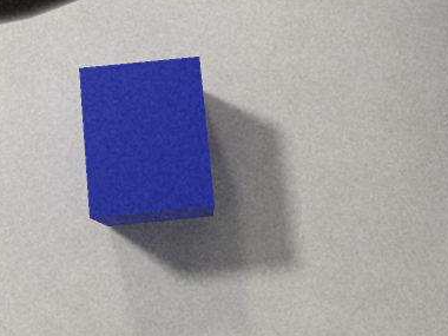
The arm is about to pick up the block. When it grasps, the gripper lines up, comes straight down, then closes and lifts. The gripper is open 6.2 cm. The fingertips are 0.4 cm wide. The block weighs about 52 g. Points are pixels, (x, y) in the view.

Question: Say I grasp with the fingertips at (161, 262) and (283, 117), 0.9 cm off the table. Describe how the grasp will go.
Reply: A finger catches its edge, and pushes it aside.
